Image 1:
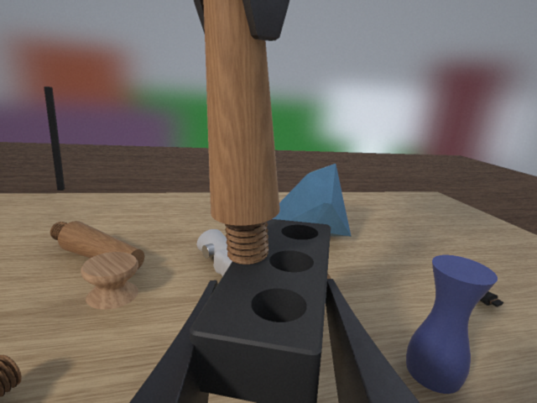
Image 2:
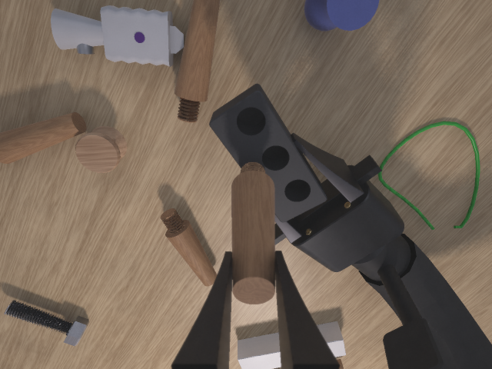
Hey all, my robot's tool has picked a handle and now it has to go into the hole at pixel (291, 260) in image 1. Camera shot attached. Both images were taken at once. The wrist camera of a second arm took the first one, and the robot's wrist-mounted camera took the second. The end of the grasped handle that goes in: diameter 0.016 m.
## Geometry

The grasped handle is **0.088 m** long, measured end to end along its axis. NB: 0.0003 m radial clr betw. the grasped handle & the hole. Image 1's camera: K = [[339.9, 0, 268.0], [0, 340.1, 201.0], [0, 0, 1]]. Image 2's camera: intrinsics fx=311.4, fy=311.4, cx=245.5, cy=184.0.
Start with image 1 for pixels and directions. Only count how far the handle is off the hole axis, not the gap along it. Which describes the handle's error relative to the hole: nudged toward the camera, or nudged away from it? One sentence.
It's nudged away from the camera.

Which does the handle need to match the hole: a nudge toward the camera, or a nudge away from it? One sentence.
It needs a nudge toward the camera.

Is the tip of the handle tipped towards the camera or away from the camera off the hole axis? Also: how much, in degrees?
away, 3°

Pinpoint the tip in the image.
(248, 254)

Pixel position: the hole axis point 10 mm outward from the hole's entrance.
(292, 236)

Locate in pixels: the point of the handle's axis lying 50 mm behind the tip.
(240, 121)

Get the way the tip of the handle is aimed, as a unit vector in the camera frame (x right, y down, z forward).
[0.03, 0.93, 0.37]

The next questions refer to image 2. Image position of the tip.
(252, 172)

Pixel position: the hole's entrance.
(275, 158)

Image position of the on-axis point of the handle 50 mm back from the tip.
(253, 225)

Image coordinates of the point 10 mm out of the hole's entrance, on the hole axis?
(276, 165)

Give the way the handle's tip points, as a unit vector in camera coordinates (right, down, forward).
[0.01, -0.55, 0.83]

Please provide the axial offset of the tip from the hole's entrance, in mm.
0.7 mm

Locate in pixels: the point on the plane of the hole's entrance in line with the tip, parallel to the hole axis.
(252, 171)

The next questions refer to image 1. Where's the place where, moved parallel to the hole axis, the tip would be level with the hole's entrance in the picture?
(248, 255)

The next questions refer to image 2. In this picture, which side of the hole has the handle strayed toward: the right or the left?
It has strayed toward the left.

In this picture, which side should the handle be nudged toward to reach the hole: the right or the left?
It should be nudged toward the right.
